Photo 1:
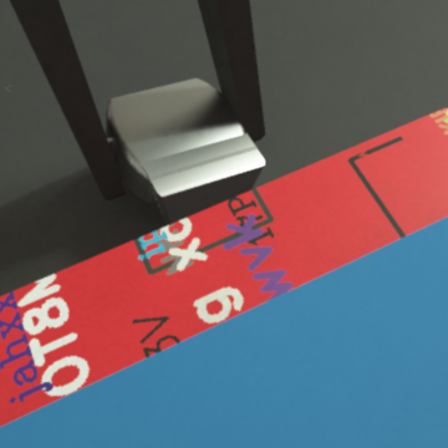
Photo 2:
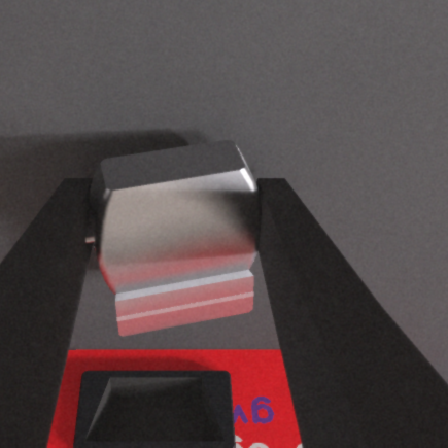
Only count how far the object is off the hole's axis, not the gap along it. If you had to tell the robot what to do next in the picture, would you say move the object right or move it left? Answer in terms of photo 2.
I'd say move it left.

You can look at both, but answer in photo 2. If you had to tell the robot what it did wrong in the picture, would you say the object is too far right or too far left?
I'd say it's too far right.

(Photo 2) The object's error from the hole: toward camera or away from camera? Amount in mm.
Away from camera, 5.6 mm.

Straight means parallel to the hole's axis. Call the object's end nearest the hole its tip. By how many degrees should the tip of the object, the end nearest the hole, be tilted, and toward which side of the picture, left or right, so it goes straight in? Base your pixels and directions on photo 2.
2° to the left

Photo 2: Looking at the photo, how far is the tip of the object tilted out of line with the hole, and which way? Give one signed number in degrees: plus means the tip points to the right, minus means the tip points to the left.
2°

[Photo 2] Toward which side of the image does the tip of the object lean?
Right

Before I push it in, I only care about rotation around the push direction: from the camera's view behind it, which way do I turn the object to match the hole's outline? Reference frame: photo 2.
Clockwise

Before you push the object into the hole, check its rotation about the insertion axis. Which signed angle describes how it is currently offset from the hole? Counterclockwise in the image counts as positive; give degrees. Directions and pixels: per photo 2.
+12°
